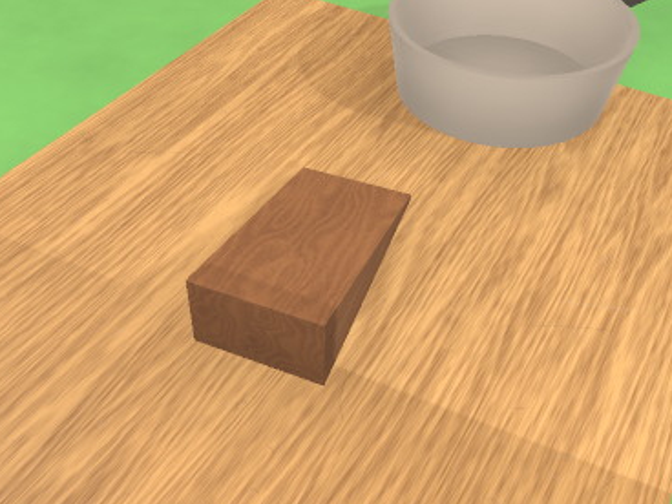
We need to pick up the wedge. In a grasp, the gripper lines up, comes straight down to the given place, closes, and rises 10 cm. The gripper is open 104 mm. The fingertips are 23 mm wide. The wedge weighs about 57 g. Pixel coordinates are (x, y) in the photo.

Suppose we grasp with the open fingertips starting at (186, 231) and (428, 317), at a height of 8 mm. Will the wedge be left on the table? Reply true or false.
false
